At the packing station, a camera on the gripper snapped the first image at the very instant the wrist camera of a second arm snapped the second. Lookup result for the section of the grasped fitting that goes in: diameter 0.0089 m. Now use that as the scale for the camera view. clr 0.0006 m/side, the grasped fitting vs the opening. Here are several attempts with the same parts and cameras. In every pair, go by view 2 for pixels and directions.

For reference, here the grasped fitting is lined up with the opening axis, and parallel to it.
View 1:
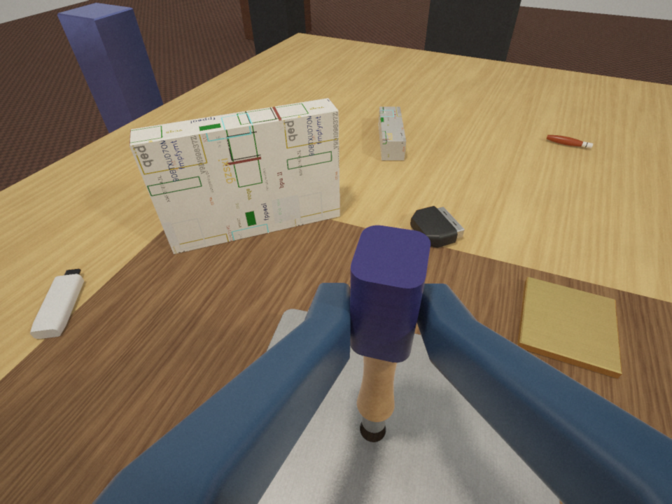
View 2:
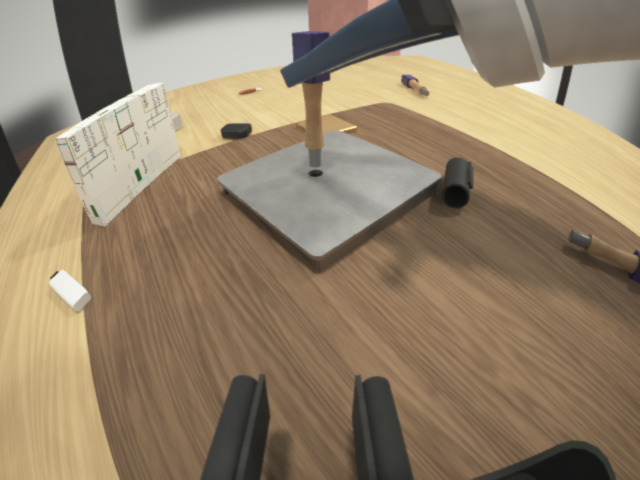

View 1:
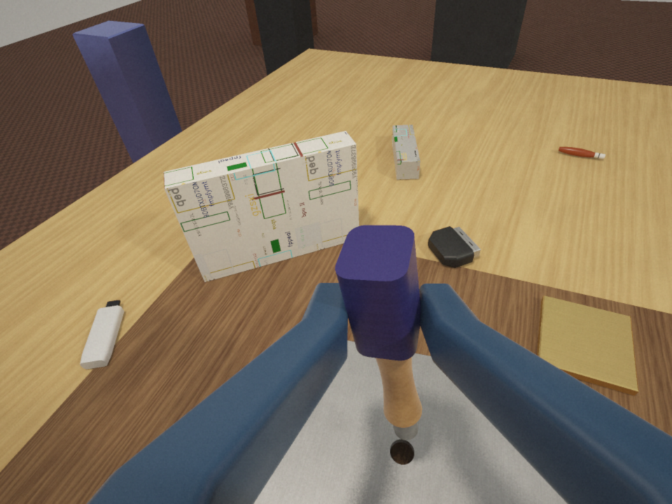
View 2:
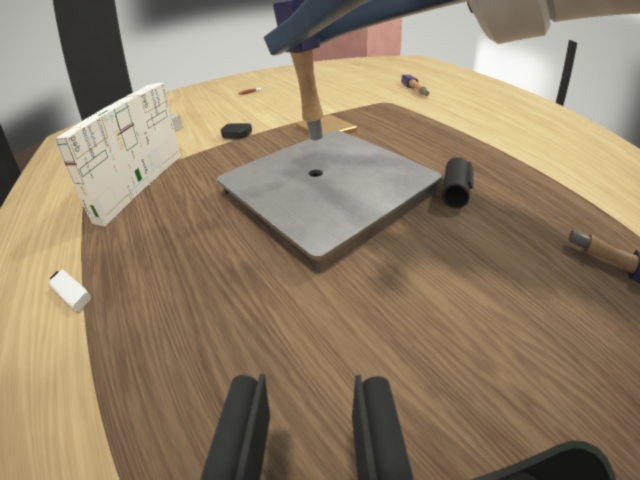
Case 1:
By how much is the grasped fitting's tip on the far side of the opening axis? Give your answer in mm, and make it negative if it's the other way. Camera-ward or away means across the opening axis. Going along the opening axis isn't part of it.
-1
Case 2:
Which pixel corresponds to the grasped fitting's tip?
(316, 137)
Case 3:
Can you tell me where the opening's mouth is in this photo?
(315, 173)
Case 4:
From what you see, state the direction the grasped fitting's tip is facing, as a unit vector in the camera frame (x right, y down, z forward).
[0.14, 0.69, 0.71]

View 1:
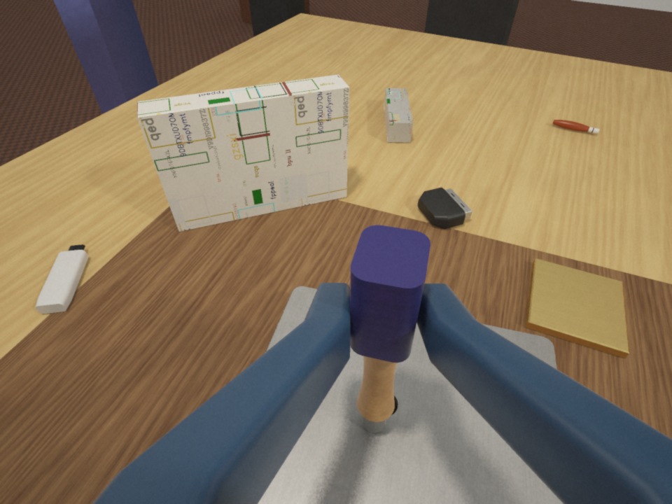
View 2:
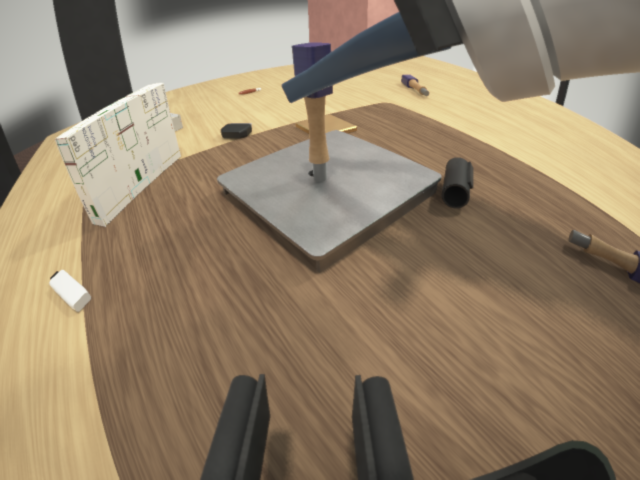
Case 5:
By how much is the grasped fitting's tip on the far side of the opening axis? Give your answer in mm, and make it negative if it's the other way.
-8
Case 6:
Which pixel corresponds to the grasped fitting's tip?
(320, 178)
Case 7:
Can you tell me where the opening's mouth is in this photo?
(315, 173)
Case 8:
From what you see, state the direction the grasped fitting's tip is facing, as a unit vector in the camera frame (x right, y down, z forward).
[0.06, 0.74, 0.67]

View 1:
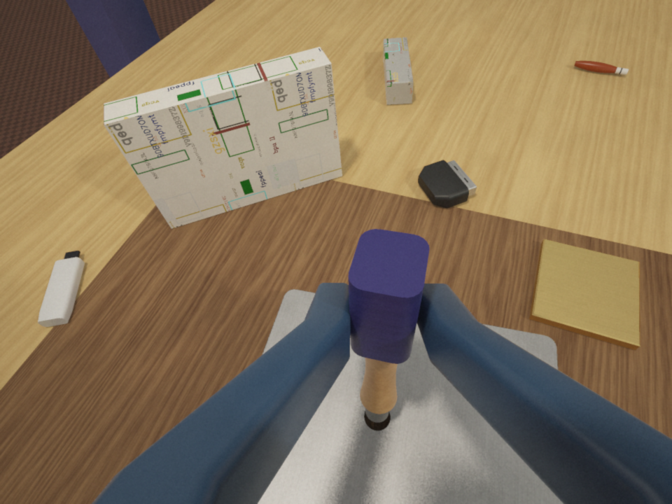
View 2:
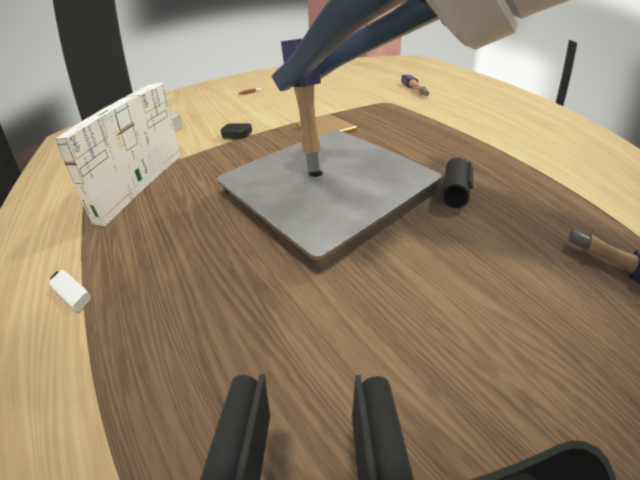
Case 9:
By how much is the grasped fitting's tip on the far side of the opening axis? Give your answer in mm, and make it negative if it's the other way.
1
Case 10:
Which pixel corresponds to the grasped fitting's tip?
(313, 169)
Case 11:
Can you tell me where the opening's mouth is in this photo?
(315, 173)
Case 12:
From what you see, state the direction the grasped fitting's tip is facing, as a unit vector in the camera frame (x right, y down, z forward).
[0.10, 0.81, 0.59]

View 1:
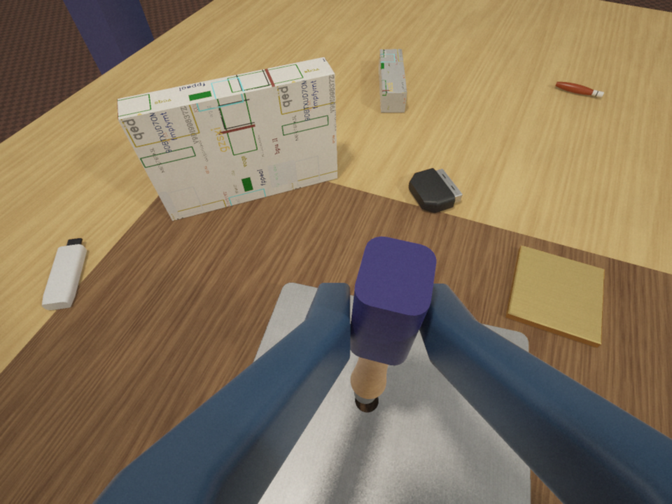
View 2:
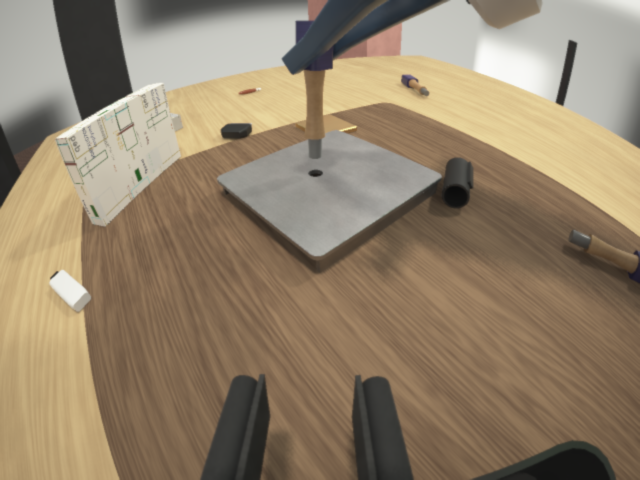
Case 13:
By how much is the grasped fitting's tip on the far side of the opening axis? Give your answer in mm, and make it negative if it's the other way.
-2
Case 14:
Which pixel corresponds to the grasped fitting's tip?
(315, 156)
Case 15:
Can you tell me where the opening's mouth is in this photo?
(315, 173)
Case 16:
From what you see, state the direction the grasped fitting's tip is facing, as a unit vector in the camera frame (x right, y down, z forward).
[0.00, 0.77, 0.64]
